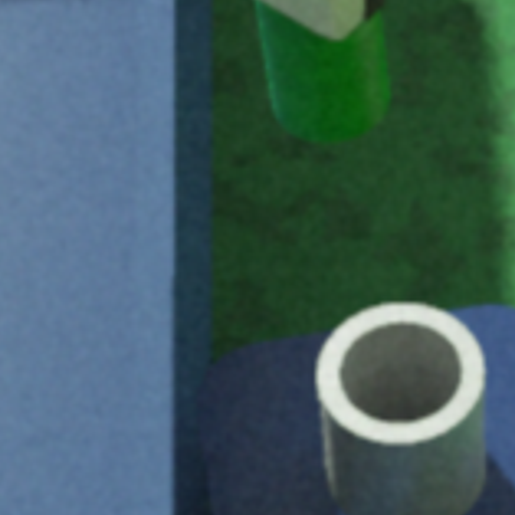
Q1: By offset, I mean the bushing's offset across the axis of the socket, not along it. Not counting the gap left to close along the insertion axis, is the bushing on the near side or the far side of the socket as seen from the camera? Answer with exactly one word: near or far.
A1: near
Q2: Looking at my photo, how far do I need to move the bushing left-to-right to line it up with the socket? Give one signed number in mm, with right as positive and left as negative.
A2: +3.1 mm
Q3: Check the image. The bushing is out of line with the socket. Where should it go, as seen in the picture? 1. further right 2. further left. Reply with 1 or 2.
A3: 1
